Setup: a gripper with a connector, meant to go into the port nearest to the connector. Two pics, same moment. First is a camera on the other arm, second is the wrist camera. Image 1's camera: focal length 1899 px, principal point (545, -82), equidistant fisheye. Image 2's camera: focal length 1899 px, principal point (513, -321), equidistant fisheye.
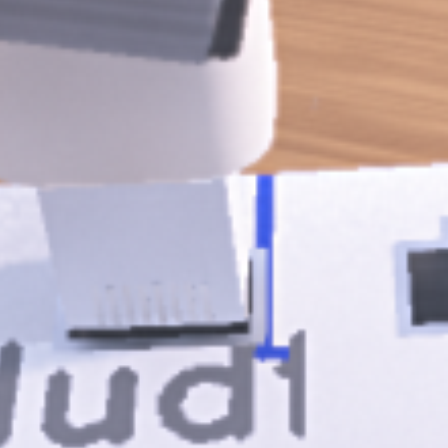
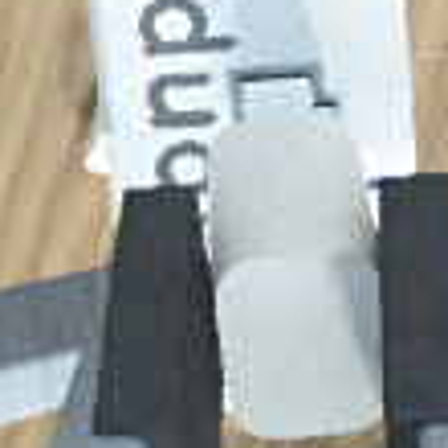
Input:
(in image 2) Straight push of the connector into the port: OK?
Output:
Yes. It's lined up and straight, so push it straight in.
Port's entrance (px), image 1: (161, 299)
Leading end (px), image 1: (159, 292)
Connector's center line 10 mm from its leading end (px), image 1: (139, 178)
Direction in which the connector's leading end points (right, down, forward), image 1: [0.00, 0.83, 0.55]
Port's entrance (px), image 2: (280, 130)
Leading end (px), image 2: (280, 133)
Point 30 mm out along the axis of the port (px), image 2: (297, 282)
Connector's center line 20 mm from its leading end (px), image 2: (291, 230)
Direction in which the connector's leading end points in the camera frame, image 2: [-0.16, -0.20, 0.97]
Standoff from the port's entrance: 1 mm
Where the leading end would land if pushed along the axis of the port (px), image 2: (280, 130)
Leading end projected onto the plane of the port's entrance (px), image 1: (160, 300)
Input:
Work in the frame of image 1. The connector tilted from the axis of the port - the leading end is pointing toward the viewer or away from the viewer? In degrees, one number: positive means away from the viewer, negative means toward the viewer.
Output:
0
